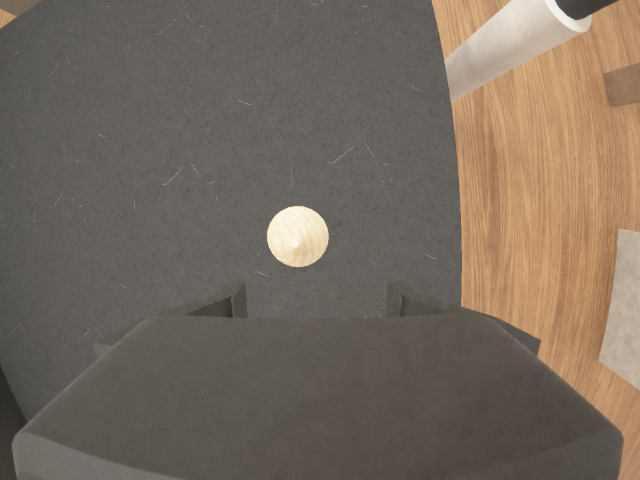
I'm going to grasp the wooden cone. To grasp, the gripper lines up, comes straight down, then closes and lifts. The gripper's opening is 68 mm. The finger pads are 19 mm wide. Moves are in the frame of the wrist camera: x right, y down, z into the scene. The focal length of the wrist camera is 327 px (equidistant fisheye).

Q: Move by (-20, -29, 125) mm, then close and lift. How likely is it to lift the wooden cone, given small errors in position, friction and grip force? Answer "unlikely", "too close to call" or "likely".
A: too close to call

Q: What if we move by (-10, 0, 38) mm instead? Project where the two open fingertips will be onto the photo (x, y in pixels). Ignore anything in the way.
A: (244, 288) and (358, 288)

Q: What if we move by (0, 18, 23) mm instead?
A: (256, 323) and (377, 322)

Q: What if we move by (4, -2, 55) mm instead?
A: (270, 281) and (375, 280)

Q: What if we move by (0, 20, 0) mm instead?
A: (248, 339) and (385, 339)
